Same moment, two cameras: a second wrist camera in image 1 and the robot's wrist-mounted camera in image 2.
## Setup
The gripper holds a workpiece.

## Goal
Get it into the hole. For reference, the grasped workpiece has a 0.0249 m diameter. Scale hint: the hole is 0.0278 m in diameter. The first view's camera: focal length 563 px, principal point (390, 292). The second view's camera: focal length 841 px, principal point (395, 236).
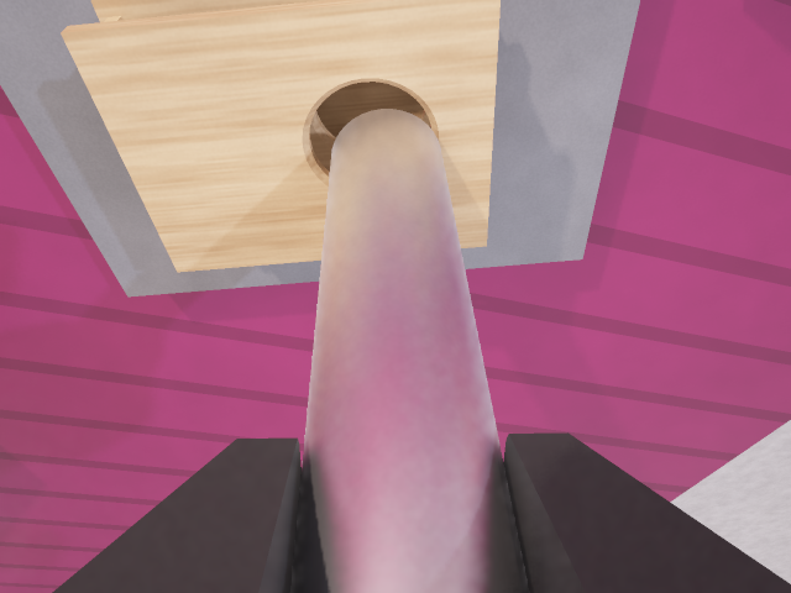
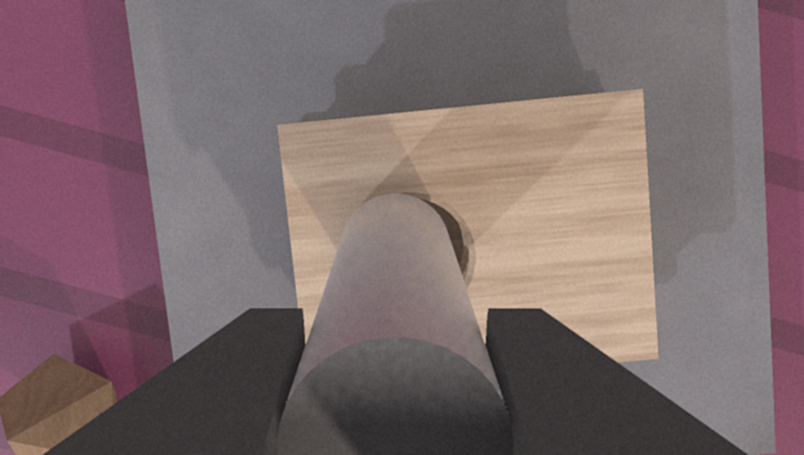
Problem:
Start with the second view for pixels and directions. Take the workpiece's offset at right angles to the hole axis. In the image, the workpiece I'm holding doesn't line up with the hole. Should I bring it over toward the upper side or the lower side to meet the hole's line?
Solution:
lower

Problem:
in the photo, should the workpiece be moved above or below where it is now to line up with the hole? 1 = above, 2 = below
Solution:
2

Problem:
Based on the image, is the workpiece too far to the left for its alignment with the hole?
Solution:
Yes

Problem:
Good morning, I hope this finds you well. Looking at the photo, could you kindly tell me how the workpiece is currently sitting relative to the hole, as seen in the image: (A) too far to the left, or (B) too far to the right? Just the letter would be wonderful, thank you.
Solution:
A

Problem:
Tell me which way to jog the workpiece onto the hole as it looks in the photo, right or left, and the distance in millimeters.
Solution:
Right, 3.4 millimeters

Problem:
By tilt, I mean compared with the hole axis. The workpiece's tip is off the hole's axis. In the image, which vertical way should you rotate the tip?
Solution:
Down
